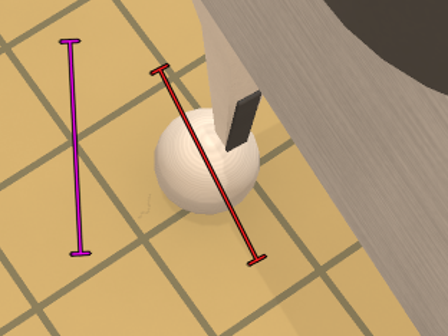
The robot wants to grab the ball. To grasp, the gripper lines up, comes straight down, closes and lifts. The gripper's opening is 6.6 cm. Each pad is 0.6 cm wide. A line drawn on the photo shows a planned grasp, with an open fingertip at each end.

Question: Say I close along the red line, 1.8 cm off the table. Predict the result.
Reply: It's held firmly, and lifts cleanly.
